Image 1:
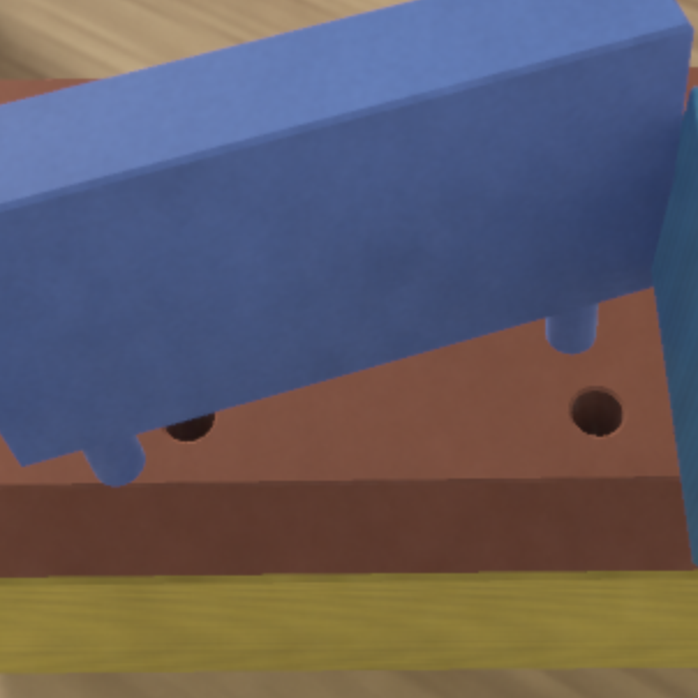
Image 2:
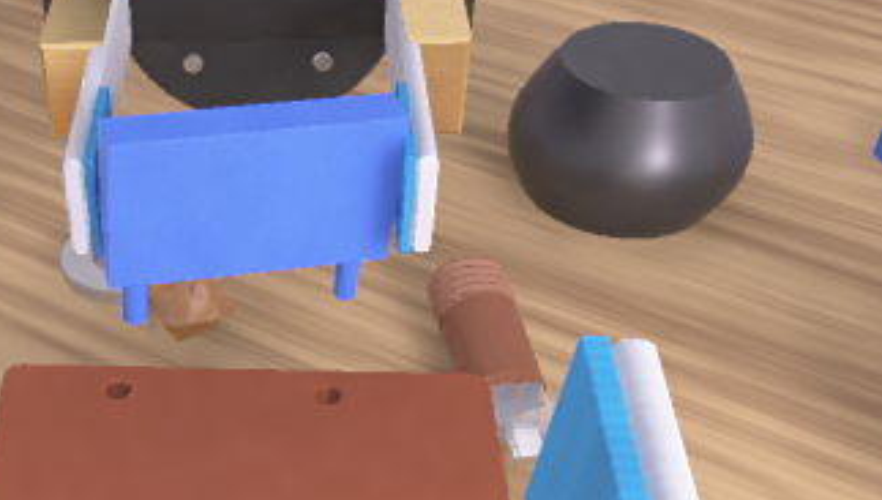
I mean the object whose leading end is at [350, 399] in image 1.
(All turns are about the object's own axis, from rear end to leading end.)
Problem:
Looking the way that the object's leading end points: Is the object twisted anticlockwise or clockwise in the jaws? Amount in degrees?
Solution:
15.8° anticlockwise
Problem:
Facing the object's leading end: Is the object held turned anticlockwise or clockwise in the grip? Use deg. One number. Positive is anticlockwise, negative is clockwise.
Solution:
-15.8
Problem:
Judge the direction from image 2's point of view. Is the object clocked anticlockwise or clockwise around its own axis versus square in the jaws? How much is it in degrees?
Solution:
15.8° anticlockwise
